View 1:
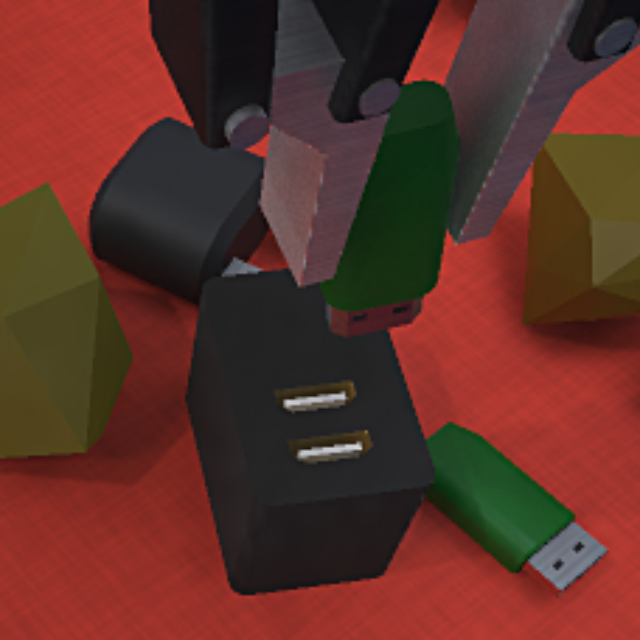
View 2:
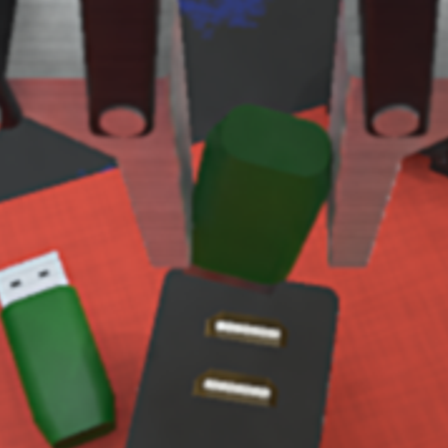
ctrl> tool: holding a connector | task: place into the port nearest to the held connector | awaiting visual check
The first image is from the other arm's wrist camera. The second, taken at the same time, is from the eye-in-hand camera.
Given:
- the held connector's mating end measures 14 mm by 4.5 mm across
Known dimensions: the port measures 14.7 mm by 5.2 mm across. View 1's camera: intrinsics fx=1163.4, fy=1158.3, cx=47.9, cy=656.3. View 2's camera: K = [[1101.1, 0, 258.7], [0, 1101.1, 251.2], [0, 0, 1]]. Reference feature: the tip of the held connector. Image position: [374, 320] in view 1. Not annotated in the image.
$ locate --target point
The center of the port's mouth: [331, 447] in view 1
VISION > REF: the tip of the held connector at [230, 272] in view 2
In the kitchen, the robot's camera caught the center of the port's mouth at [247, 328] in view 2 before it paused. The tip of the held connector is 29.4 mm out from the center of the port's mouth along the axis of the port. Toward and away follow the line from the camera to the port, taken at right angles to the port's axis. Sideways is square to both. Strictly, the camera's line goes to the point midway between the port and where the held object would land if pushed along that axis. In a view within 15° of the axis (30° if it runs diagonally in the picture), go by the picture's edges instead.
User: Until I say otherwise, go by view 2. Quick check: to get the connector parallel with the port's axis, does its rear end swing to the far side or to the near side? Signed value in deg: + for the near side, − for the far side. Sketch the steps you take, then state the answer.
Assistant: Lower end at [230, 272]
30 mm back along its center line: [262, 180]
If it were straight, that would be at [222, 171]
The difference has a component of 10.5 px to the near side
At about 6.68 px/mm, that's 10.5 / 6.68 = 1.6 mm
Its rear end leans asin(1.6 / 30) = 3° that way, so its lower end points to the far side
Final answer: -3
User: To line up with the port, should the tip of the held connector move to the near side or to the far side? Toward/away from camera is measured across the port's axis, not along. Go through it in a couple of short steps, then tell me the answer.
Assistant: View 2: lower end at [230, 272], port at [247, 328]
View 1: lower end at [374, 320], port at [331, 447]
Let g be the gap along the axis, d the offset away from view 2's camera, and s the offset to the right in view 2
s ≈ -2.3 mm
In view 2 it looks 8.7 mm out along the axis: 0.39 g + 0.92 d + 0.01 s = 8.7
In view 1 it looks 20.5 mm out along the axis: 0.6 g - 0.58 d - 0.55 s = 20.5
Solving: g = 29.2 mm, d = -2.9 mm
Final answer: far side
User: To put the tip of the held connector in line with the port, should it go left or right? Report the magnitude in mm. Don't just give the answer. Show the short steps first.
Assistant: Lower end at [230, 272], port at [247, 328]
Gap along the axis ≈ 29.4 mm
Pushed straight in, it lands at [236, 344]
Its miss has a component of 12.7 px left
Scale that way ≈ 5.63 px/mm
Offset = 12.7 / 5.63 = 2.3 mm
Final answer: right, 2.3 mm
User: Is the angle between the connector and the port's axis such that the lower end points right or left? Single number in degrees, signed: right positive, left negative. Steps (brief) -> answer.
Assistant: Lower end at [230, 272]
30 mm back along its center line: [262, 180]
If it were straight, that would be at [222, 171]
The difference has a component of 39.6 px right
At about 7.75 px/mm, that's 39.6 / 7.75 = 5.1 mm
Its rear end leans asin(5.1 / 30) = 10° that way, so its lower end points left
Final answer: -10
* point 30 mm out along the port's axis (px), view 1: [371, 336]
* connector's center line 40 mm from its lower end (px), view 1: [394, 113]
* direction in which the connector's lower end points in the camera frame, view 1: [0.19, 0.39, 0.90]
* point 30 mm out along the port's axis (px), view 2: [243, 252]
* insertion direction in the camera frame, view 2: [0.01, 0.45, 0.89]
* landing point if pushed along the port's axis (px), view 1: [335, 431]
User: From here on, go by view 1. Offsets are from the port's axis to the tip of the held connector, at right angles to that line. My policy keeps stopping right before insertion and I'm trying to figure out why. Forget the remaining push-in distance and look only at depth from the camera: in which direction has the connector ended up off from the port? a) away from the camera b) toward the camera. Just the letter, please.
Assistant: a
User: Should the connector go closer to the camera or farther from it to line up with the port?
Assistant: Closer
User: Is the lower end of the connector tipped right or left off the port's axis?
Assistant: right
